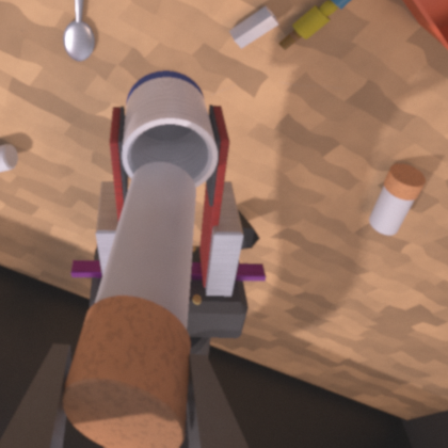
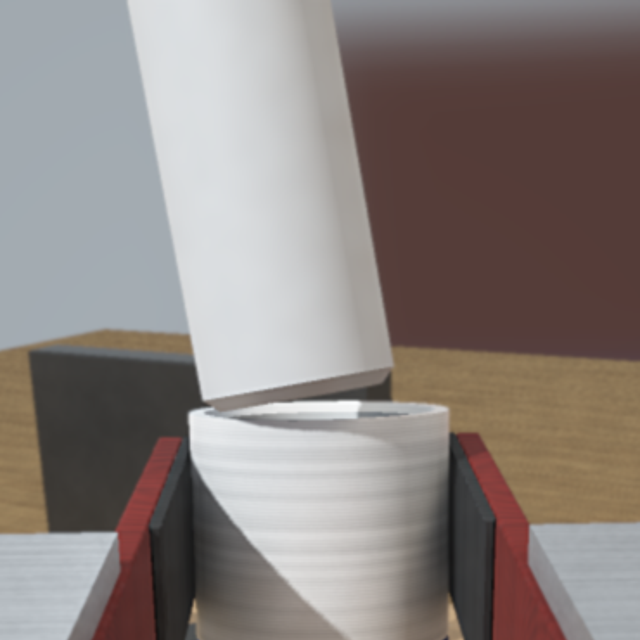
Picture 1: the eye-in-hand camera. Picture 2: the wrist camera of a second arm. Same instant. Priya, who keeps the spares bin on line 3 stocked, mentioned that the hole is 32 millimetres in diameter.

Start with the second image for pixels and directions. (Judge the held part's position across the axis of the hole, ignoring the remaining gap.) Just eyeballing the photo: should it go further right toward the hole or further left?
It should go further right.
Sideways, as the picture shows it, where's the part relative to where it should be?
Too far left
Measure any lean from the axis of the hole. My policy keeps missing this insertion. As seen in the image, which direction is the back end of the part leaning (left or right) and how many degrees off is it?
Left, 9 degrees
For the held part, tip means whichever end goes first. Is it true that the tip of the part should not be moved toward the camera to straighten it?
Yes
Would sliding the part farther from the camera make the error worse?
No
